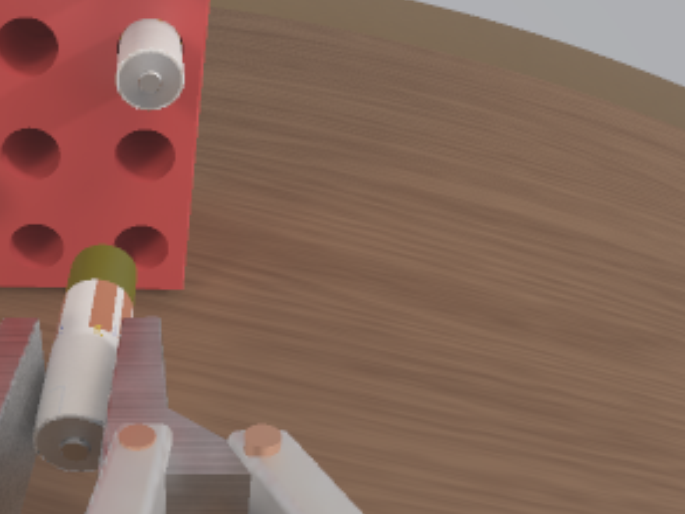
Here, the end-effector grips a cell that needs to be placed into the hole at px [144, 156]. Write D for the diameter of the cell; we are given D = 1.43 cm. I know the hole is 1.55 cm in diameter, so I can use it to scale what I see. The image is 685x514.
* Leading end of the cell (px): x=104, y=271
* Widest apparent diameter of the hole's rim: 61 px
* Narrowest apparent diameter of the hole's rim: 53 px
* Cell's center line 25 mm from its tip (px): x=91, y=346
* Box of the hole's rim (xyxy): [114, 129, 175, 182]
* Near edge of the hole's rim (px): x=146, y=129
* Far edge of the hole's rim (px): x=143, y=182
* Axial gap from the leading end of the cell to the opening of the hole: 38.4 mm
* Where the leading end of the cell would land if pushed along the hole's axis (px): x=111, y=181

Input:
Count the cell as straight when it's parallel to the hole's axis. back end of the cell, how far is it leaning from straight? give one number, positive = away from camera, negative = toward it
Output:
-3.9°

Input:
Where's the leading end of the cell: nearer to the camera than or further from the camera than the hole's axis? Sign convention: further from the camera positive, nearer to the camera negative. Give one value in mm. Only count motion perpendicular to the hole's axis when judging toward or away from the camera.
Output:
7.8

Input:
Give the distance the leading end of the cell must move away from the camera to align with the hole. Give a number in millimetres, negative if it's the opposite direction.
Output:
-7.8

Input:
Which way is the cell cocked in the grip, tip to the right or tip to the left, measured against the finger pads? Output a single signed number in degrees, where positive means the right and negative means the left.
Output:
0.0
